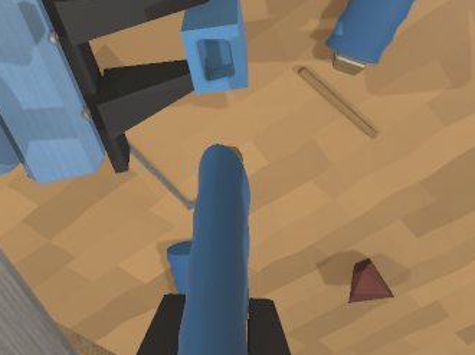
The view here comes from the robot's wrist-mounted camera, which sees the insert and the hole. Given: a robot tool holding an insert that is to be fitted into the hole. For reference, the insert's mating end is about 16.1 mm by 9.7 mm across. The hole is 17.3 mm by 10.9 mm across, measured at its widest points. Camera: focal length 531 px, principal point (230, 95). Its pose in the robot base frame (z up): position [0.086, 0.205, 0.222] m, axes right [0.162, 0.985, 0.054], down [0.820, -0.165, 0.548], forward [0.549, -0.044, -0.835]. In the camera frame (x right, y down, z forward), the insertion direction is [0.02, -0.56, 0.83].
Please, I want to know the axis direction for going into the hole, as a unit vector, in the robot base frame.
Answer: [0.00, 0.07, -1.00]
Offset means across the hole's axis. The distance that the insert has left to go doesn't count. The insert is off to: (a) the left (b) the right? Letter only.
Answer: b
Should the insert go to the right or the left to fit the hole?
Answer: It should go to the left.
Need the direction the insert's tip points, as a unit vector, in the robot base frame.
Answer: [-0.06, 0.10, -0.99]
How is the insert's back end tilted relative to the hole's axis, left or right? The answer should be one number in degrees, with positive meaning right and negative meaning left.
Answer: -1
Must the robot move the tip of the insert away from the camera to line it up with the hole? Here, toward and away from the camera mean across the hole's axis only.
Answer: yes
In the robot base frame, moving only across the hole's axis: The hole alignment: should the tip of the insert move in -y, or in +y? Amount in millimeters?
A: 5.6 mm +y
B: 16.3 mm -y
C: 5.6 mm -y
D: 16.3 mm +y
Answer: C
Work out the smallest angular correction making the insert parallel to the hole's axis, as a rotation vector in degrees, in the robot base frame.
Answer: [-2, -4, 0]
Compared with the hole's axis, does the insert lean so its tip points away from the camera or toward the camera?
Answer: toward
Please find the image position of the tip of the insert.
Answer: (226, 161)
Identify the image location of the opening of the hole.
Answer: (215, 60)
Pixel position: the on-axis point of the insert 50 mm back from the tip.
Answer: (214, 350)
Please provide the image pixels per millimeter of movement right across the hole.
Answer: 2.8
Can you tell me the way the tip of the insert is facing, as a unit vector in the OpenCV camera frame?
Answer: [0.04, -0.61, 0.79]
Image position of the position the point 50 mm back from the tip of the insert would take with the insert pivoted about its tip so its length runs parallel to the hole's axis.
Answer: (219, 341)
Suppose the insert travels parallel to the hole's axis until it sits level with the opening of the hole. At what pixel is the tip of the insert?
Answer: (230, 54)
